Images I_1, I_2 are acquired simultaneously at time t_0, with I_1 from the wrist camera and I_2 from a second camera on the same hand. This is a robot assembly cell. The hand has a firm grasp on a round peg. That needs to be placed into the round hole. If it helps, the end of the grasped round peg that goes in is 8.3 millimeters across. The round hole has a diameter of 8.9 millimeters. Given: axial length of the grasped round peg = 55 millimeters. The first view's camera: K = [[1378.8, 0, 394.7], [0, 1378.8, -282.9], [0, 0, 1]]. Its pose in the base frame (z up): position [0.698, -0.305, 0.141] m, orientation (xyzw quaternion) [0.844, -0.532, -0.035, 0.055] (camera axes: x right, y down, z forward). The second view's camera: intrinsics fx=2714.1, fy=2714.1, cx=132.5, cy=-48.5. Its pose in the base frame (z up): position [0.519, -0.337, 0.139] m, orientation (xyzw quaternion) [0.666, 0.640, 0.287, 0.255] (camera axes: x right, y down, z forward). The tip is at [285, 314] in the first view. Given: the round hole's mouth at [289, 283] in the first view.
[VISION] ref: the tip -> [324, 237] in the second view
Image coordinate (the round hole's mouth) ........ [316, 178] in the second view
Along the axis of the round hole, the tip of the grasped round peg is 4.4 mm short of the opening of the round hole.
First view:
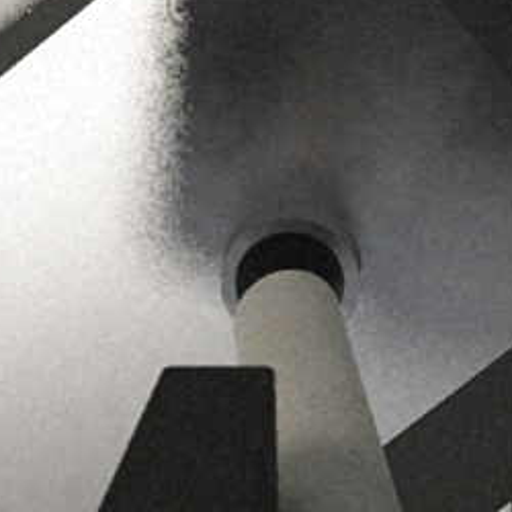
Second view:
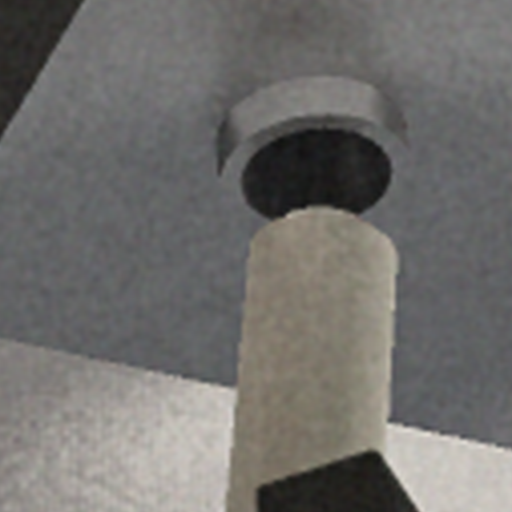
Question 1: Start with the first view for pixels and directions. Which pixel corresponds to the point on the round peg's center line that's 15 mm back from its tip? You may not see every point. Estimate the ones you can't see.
[311, 432]
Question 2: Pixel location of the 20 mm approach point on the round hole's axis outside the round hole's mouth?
[266, 446]
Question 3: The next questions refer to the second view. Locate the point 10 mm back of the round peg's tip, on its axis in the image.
[312, 391]
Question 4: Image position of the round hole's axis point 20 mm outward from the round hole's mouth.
[356, 467]
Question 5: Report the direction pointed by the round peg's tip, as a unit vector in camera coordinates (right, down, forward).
[0.11, -0.78, 0.62]
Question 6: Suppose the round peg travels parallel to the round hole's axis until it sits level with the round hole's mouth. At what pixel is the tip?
[316, 178]
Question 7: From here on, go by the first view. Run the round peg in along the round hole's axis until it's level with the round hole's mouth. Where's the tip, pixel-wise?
[289, 283]
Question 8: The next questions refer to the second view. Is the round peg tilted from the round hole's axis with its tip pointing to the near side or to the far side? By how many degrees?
5.1 degrees to the near side
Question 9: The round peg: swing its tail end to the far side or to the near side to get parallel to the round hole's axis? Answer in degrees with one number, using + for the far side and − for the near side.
-5.1
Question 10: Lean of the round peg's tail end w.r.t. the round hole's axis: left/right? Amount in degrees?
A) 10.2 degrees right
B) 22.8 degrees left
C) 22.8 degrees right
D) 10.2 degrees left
D
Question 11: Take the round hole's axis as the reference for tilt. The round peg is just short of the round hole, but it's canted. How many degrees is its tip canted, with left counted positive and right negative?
-10.2°
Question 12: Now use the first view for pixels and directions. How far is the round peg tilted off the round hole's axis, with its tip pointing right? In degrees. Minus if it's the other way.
-11.0
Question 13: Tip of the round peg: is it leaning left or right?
Left.
